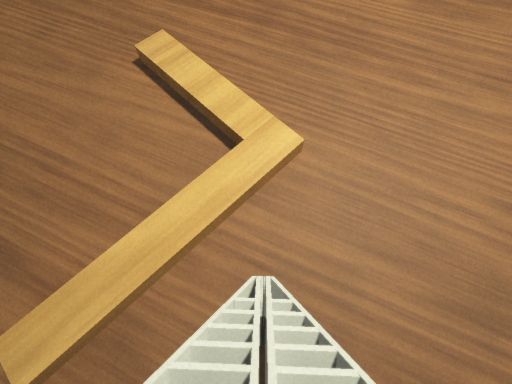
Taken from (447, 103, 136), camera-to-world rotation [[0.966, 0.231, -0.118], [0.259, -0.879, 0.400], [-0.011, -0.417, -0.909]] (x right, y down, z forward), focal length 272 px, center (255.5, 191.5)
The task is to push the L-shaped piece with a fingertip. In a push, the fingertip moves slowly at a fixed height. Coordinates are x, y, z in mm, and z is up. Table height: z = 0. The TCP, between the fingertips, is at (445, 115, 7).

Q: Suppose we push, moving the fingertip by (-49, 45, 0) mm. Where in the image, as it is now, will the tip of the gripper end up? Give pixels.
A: (195, 176)

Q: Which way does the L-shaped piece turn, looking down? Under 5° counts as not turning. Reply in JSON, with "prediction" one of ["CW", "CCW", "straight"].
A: {"prediction": "straight"}
